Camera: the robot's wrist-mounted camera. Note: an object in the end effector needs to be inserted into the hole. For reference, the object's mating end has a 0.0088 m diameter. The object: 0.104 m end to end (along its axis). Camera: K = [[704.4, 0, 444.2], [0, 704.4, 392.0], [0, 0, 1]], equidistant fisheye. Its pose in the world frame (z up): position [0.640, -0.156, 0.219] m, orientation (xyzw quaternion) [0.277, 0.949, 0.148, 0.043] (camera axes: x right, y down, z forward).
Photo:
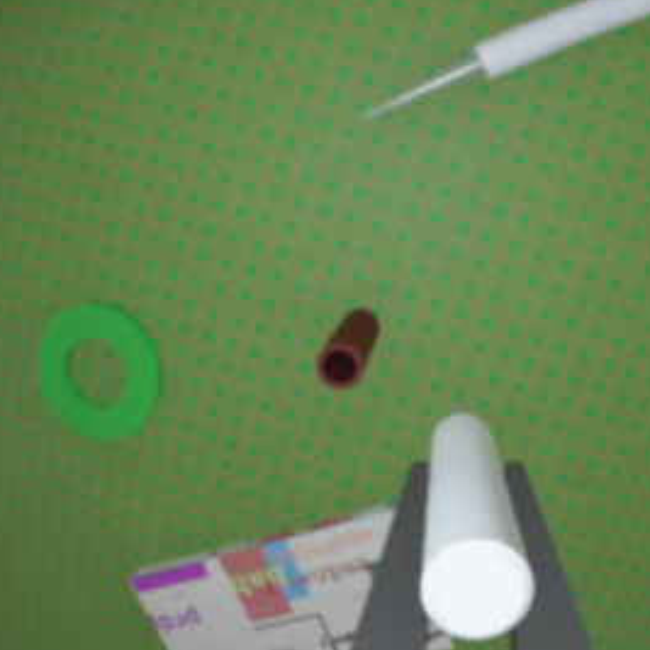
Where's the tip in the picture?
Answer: (458, 404)

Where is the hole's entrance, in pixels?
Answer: (339, 366)

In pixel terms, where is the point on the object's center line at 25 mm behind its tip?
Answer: (460, 427)

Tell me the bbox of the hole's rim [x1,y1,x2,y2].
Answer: [322, 349, 357, 383]

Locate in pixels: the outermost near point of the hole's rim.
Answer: (342, 349)

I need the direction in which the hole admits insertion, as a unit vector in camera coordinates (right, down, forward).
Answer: [0.00, -0.30, 0.95]

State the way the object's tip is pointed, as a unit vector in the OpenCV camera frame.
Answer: [0.00, -0.17, 0.99]

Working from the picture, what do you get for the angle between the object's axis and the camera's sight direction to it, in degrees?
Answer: 10.7

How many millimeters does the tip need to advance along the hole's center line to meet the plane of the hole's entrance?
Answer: 9.4 mm

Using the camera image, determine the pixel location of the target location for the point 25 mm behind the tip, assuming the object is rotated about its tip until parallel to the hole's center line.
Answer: (460, 442)

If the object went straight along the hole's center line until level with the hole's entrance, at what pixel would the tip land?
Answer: (457, 393)

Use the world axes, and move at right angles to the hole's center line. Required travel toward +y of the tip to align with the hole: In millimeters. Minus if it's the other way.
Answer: -22.2

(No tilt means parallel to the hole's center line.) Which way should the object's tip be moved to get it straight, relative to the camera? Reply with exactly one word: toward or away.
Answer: toward

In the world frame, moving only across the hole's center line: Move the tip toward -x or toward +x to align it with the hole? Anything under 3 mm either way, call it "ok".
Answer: +x

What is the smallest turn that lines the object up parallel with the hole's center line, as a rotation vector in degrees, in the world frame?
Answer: [-7, 4, 0]

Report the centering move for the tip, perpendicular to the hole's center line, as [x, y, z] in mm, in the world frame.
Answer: [21.6, -22.2, 0.0]

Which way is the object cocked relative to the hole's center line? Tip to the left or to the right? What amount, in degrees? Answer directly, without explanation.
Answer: 1.7° right

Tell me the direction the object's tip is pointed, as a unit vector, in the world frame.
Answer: [0.08, 0.12, -0.99]
